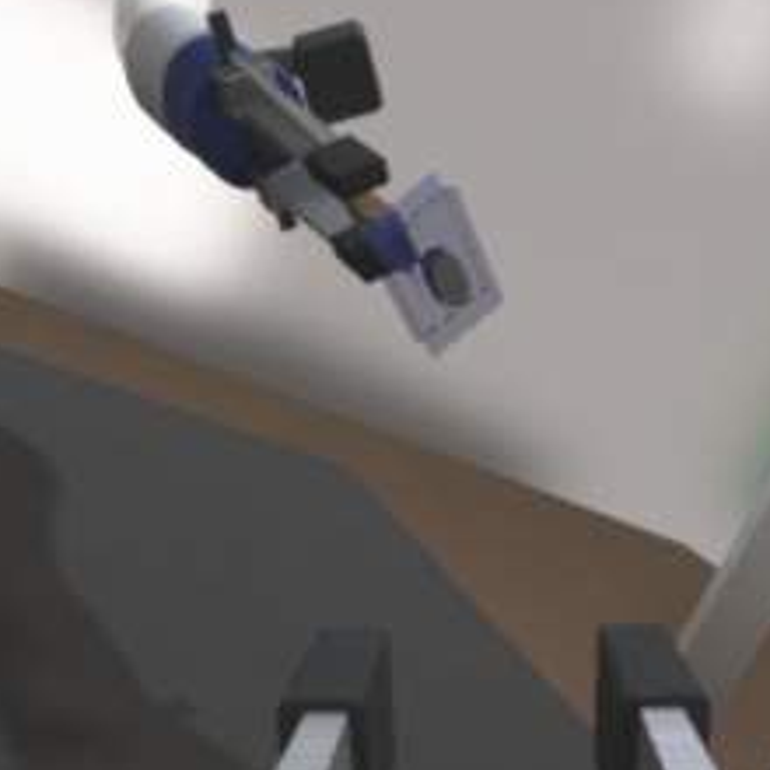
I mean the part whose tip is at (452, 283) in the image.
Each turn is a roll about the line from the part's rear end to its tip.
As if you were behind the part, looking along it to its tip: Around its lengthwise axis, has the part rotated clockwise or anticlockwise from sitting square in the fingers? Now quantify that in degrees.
Clockwise, 13°

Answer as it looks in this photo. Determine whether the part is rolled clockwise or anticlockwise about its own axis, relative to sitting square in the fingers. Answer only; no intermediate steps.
Anticlockwise

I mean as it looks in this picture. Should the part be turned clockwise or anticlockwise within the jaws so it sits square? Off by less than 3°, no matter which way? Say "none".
Clockwise
